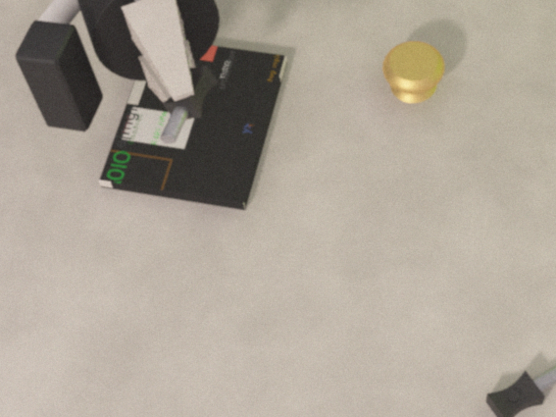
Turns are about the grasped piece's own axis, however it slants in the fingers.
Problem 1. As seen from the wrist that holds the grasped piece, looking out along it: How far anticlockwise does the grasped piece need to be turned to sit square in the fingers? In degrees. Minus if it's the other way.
18
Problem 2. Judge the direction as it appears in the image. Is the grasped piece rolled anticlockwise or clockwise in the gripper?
Anticlockwise
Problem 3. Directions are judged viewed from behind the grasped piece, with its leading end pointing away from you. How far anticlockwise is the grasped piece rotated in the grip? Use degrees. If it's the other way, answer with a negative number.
-18
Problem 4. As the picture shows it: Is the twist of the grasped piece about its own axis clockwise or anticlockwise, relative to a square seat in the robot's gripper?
Anticlockwise
